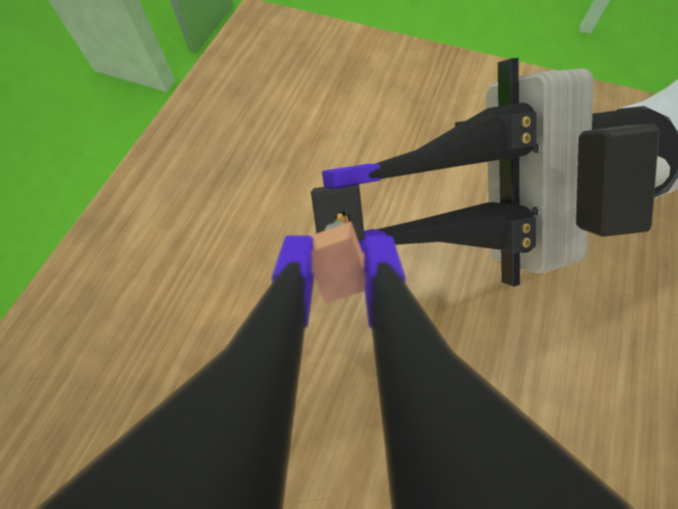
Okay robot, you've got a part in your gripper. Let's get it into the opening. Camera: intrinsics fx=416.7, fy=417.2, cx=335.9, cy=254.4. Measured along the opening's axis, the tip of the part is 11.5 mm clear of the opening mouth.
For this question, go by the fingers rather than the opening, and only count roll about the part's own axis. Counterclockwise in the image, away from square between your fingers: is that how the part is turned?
Yes
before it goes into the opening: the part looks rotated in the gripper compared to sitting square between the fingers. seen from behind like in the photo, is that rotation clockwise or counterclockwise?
counterclockwise
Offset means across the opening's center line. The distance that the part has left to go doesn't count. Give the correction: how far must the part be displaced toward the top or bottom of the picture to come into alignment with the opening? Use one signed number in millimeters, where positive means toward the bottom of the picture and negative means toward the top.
+1.9 mm
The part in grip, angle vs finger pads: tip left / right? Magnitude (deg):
1.0 deg right
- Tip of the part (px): (341, 219)
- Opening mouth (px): (342, 218)
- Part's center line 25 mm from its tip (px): (340, 231)
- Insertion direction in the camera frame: [0.03, -0.27, 0.96]
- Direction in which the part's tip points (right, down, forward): [0.03, -0.27, 0.96]
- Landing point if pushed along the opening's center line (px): (342, 214)
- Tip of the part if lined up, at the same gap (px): (342, 223)
